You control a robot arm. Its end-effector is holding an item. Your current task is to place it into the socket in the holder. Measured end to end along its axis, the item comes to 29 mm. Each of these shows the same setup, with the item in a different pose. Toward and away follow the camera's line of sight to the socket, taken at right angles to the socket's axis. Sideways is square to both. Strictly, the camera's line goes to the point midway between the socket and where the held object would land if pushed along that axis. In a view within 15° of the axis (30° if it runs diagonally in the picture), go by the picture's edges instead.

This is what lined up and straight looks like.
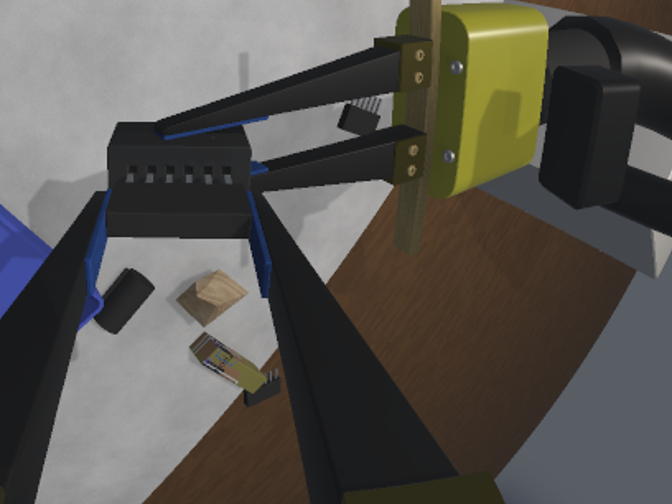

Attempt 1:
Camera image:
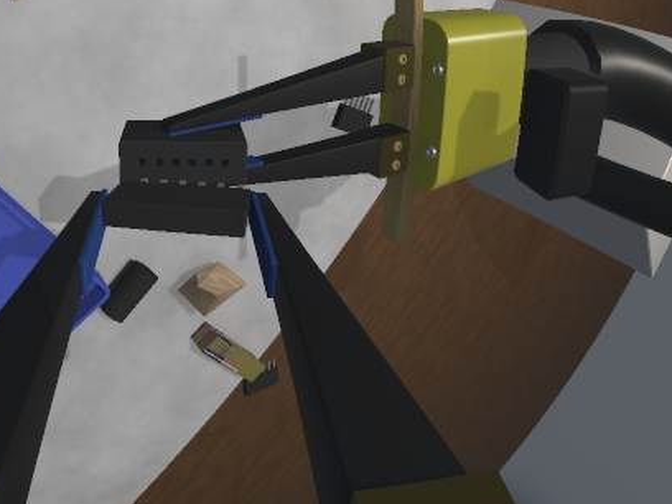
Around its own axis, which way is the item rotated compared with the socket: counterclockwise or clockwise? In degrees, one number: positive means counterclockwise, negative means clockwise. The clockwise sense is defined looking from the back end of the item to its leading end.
0.0

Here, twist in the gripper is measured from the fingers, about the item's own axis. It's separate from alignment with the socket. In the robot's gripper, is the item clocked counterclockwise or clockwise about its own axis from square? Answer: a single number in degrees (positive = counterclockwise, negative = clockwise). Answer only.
-0.6

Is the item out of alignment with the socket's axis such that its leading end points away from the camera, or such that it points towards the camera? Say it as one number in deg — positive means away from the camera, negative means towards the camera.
7.0
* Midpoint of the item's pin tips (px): (192, 184)
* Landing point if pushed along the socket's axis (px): (191, 155)
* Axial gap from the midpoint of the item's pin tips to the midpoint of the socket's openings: 23.2 mm

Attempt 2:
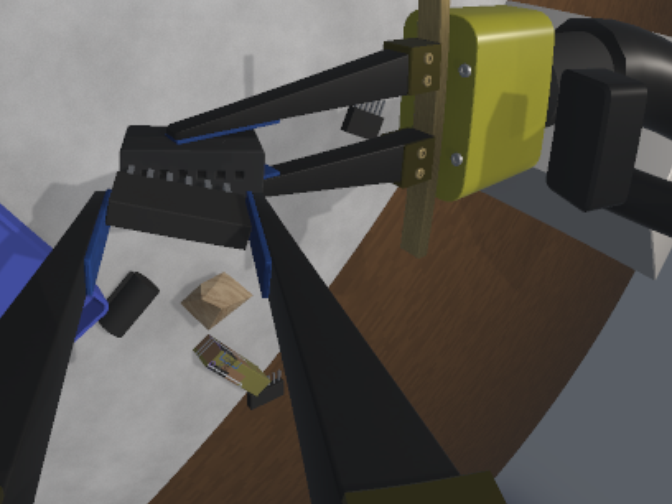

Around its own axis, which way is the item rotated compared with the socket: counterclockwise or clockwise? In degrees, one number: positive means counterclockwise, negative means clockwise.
-10.7

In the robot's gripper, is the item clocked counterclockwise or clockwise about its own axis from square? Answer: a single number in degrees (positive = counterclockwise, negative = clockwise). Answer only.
-10.7

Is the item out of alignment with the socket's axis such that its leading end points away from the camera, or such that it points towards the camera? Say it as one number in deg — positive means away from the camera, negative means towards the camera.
-0.1
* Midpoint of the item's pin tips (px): (179, 177)
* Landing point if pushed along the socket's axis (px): (179, 172)
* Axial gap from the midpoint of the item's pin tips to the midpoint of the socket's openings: 3.5 mm

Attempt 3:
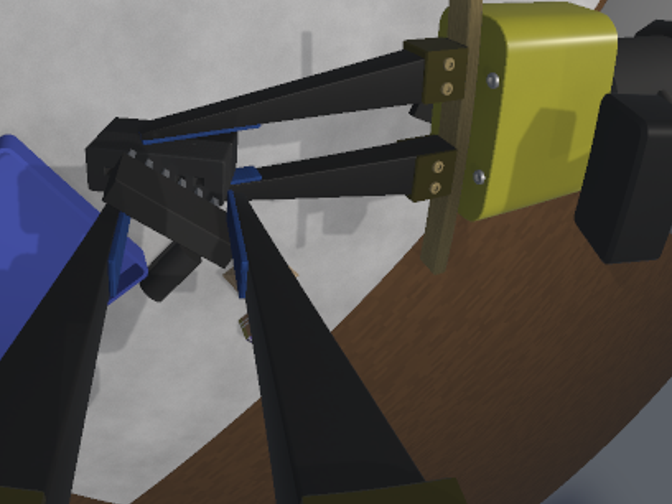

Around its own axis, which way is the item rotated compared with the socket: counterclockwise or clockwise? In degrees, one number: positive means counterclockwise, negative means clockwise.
-31.3

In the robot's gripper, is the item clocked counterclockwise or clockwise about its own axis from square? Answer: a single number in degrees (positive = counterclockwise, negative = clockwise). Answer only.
-31.3

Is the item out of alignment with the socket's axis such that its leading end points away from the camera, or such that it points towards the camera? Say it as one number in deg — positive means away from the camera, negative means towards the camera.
11.4
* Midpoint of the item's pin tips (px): (173, 177)
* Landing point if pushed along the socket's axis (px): (175, 173)
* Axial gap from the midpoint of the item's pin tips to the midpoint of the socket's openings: 2.3 mm

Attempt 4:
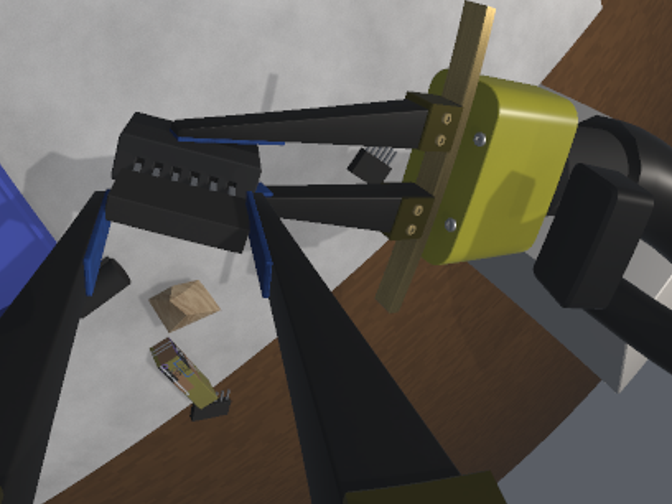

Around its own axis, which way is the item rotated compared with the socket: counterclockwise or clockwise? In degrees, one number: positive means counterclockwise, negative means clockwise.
0.0

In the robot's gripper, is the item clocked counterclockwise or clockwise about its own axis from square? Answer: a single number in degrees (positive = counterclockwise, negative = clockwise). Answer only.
-12.8

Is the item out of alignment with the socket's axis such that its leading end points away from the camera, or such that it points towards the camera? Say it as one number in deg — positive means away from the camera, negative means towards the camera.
0.0
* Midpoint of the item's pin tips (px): (185, 177)
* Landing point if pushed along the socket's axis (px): (185, 174)
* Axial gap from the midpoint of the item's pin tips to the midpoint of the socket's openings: 2.6 mm

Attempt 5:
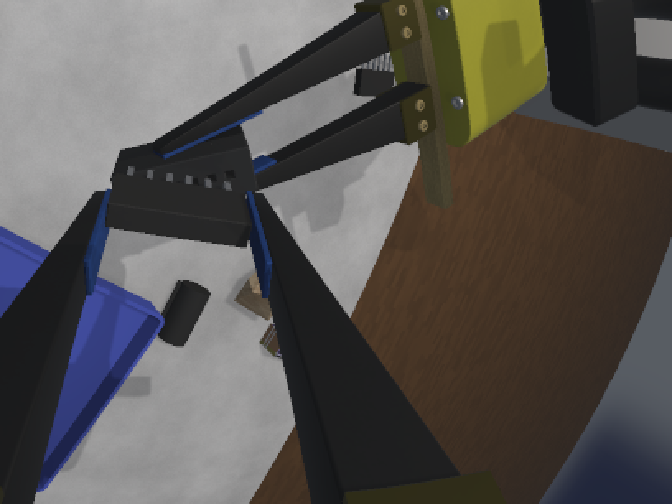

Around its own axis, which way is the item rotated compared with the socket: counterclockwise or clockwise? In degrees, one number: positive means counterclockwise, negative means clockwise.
-22.9

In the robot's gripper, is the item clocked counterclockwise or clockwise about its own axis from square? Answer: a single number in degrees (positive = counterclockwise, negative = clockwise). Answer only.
-8.7

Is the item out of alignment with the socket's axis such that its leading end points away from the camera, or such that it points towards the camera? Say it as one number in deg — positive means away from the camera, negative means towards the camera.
0.0
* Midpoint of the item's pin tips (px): (179, 177)
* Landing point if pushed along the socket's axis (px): (179, 169)
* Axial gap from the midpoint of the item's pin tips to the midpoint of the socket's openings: 5.4 mm

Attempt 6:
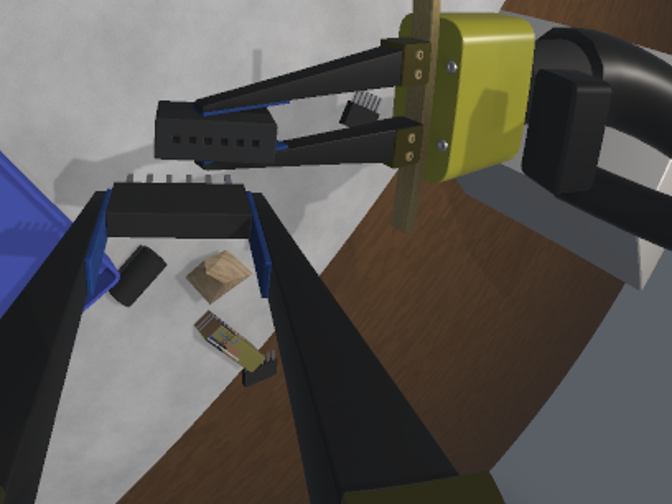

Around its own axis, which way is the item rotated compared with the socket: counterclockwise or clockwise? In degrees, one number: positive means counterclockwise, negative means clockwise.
2.3

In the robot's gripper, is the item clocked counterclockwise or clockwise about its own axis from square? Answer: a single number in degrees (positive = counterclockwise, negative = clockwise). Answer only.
0.0

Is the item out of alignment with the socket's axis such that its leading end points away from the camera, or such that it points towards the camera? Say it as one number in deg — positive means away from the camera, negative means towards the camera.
0.0
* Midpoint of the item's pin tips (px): (179, 177)
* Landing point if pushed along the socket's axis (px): (179, 139)
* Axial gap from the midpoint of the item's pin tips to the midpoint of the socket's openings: 32.3 mm

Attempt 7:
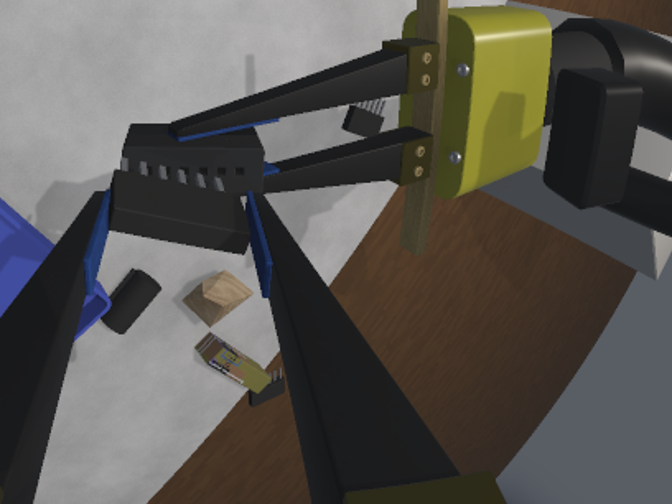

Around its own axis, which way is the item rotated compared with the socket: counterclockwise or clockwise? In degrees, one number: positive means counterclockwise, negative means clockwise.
-15.2

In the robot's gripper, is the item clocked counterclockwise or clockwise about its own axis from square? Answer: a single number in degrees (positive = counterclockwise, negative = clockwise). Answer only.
-15.6

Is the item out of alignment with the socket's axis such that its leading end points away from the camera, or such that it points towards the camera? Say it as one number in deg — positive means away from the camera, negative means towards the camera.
-7.3
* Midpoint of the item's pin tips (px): (171, 170)
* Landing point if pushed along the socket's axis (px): (171, 161)
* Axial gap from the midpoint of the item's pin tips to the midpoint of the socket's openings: 7.1 mm
